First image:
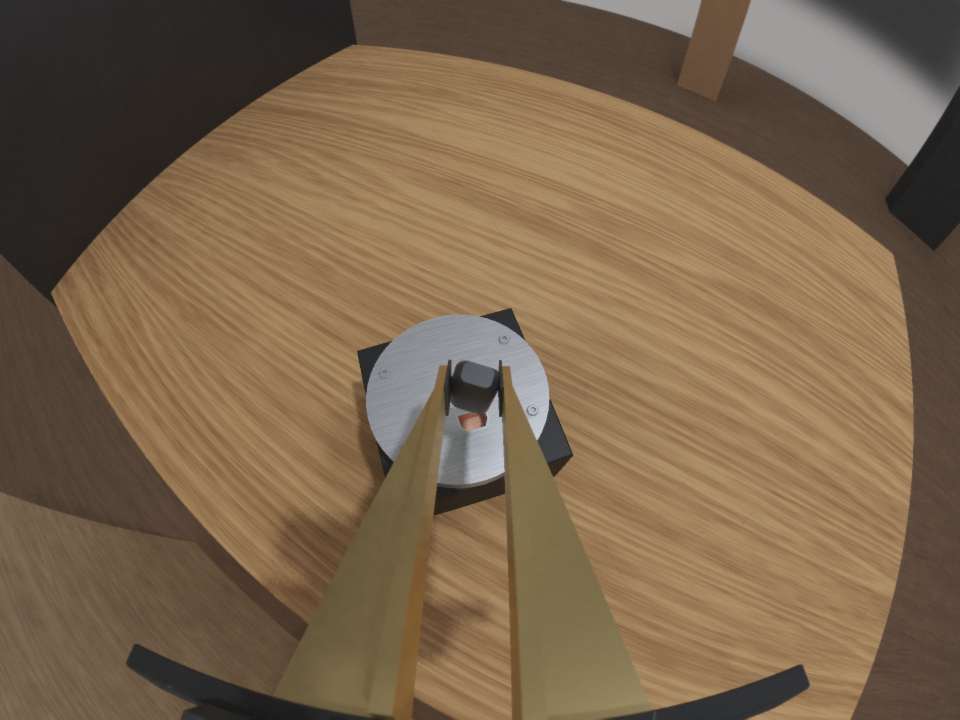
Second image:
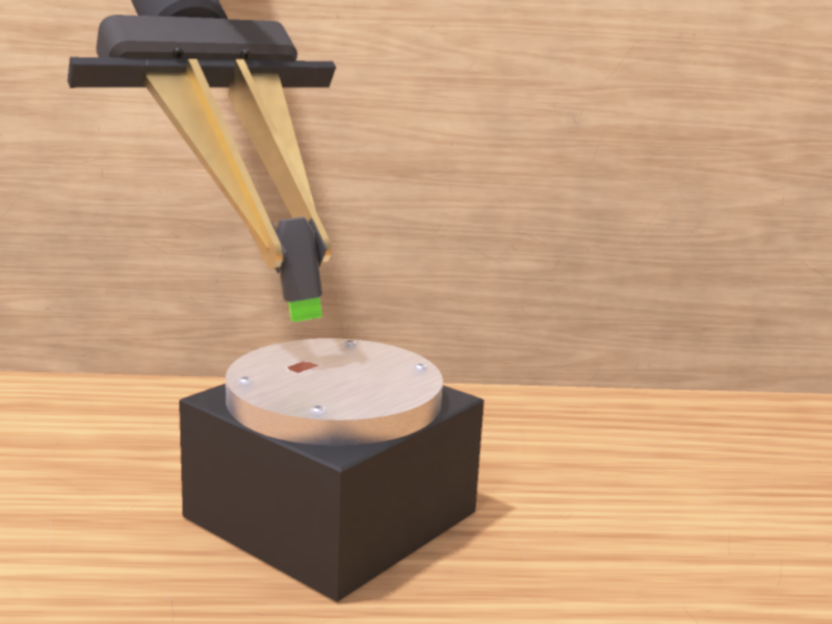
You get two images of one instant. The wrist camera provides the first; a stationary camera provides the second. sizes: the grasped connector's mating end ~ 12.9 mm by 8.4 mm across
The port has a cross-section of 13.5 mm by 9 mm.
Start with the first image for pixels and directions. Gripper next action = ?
Swing the grasped connector's tail end 4° left and 9° to the far side, pivoting on its lower end. Twist it 34° counterclockwise, as seen from its tail end. Shift the grasped connector 1.3 mm right and 0.6 mm to the near side. Then push it straight in.
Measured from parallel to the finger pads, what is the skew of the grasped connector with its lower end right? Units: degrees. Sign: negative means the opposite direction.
-5
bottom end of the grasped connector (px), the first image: [469, 402]
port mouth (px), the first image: [473, 420]
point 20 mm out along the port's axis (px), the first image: [473, 405]
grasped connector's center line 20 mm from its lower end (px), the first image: [472, 391]
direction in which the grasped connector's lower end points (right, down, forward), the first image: [-0.08, 0.32, 0.94]
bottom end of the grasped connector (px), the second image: [305, 317]
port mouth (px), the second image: [301, 366]
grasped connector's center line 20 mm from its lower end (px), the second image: [299, 273]
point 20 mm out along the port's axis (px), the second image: [302, 323]
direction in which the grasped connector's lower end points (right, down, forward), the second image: [0.11, 0.97, 0.23]
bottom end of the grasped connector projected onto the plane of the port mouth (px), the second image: [305, 366]
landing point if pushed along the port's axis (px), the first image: [470, 419]
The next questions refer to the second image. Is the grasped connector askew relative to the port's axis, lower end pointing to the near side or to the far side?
near side
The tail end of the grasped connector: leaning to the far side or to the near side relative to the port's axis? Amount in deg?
5° to the far side
